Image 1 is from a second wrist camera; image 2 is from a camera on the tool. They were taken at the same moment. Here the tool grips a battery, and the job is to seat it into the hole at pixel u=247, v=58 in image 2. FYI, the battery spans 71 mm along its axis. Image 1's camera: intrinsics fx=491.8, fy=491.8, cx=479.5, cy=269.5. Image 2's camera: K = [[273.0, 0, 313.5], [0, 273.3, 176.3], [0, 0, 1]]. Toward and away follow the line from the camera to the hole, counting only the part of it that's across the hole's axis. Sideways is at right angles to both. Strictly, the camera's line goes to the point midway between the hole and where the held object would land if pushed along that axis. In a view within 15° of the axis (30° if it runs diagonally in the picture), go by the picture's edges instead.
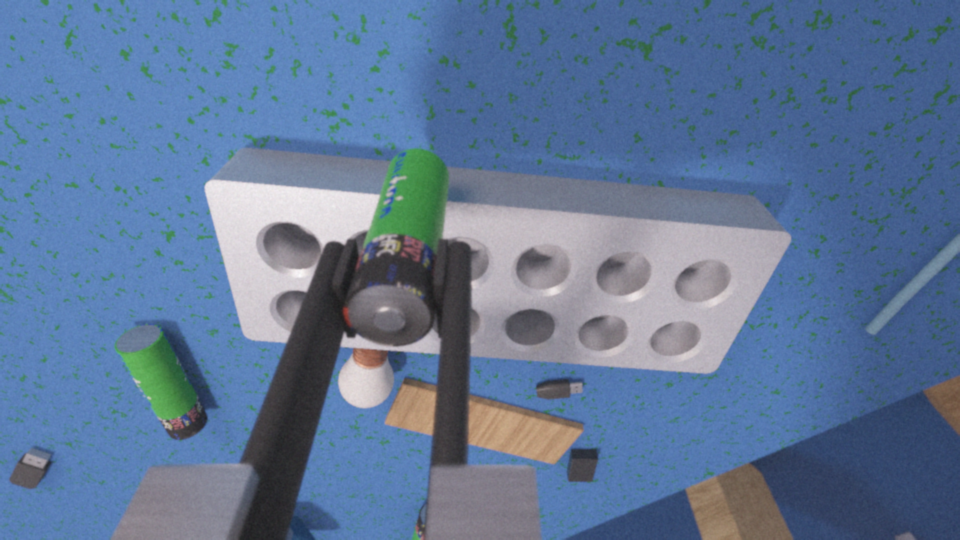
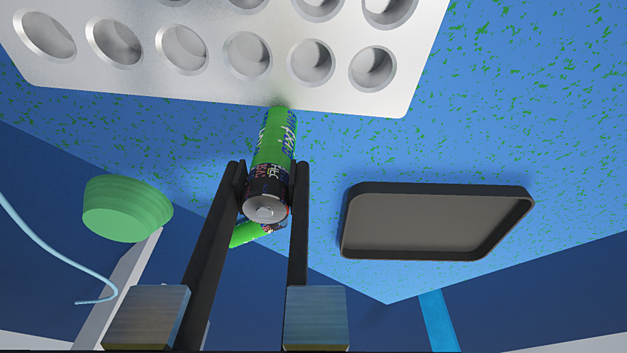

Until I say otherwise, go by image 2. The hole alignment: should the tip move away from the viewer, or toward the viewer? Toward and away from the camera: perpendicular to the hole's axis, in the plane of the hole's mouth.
Toward

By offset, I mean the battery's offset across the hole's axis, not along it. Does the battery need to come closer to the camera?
Yes.

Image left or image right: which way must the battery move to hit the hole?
Image left

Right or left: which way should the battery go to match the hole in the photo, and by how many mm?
Left, 26.0 mm

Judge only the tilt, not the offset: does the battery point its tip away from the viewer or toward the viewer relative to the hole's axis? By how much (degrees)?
Away, 1°
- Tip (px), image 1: [418, 176]
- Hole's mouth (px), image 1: [460, 264]
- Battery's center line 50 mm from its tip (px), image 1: [400, 264]
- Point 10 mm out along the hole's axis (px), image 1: [460, 280]
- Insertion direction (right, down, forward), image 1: [0.01, -0.60, 0.80]
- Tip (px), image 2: [280, 121]
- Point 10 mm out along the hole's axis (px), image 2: [244, 66]
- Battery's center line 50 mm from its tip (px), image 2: [270, 178]
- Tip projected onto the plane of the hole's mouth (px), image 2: [280, 120]
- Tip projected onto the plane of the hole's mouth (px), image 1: [418, 175]
